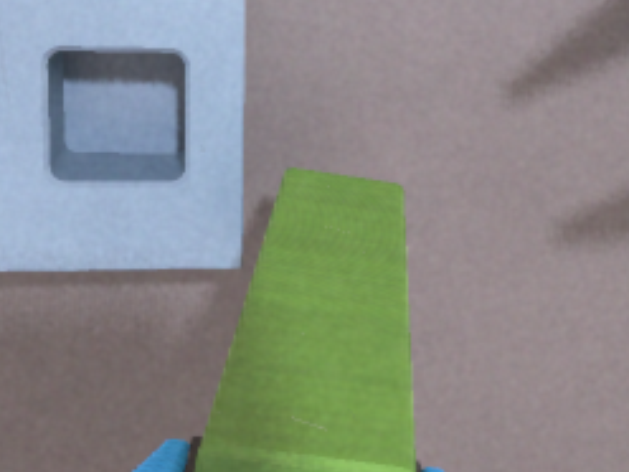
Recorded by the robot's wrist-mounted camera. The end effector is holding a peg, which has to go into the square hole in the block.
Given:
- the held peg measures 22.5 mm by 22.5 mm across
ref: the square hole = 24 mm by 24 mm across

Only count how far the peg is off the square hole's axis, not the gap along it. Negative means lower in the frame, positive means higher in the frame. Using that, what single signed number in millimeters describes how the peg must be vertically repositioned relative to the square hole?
+22.0 mm

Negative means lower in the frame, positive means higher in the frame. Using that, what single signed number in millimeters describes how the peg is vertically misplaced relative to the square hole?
-22.0 mm

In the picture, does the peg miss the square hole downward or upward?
It misses downward in the picture.

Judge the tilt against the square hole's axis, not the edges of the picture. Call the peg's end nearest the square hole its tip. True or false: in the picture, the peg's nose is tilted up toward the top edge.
True

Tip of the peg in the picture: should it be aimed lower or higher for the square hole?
lower

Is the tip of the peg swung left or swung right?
It's swung right.

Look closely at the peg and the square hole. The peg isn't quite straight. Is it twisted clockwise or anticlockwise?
clockwise

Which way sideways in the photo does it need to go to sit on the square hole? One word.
left
